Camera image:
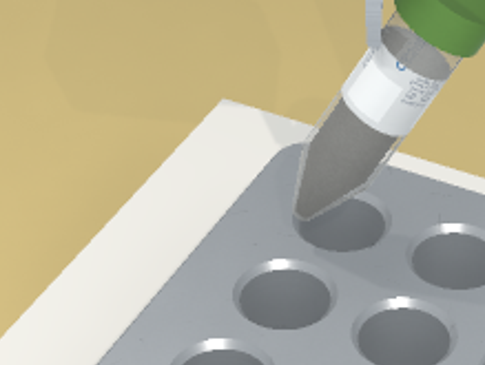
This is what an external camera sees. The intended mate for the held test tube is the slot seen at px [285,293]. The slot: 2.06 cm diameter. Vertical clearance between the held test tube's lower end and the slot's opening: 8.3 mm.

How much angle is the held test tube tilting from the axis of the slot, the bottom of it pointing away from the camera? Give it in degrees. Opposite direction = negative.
-3.9
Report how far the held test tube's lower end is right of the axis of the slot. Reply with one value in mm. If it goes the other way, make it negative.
3.2
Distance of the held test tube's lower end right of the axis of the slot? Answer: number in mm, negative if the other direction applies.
3.2
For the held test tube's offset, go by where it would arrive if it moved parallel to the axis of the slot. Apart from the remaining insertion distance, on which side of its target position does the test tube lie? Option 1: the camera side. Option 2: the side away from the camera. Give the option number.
2
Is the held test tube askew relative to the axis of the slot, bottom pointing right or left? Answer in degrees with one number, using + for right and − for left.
-29.5
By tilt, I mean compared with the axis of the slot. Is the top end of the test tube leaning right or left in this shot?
Right.
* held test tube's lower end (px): [300, 214]
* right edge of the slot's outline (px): [330, 293]
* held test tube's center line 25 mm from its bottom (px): [356, 136]
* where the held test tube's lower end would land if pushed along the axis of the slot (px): [300, 242]
